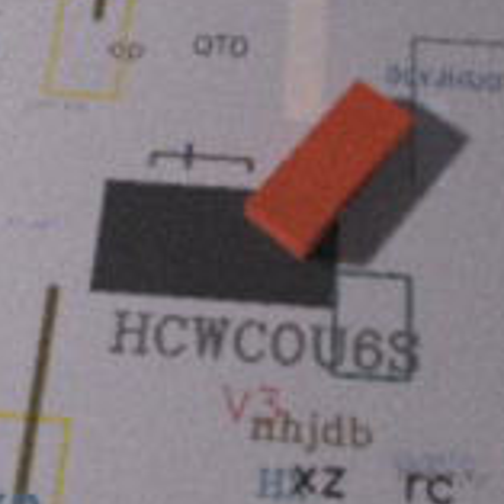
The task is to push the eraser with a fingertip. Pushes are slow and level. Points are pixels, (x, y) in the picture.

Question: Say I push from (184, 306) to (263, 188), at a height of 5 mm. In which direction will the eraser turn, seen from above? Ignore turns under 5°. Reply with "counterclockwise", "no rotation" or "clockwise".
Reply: clockwise
